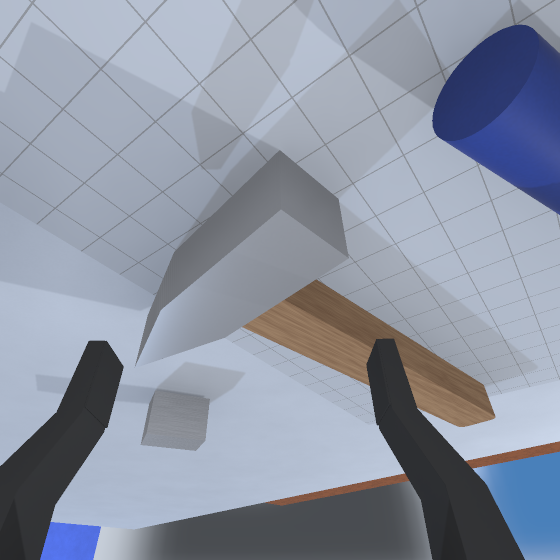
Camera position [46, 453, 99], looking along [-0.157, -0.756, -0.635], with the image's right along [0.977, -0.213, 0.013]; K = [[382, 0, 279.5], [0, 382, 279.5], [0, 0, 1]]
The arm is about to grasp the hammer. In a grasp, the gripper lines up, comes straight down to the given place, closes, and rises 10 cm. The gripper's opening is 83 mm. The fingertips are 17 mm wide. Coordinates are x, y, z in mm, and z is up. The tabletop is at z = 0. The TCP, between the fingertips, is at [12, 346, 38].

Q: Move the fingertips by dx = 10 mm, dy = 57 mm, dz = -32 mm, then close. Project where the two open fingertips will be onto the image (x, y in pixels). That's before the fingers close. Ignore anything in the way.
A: [63, 136] and [380, 136]

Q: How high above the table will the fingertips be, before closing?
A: 6 mm

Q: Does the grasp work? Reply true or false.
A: false

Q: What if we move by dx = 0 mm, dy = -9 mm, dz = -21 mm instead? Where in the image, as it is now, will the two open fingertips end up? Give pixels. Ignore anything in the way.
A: [143, 315] and [362, 313]

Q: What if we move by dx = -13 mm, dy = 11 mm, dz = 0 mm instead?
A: [58, 341] and [326, 340]
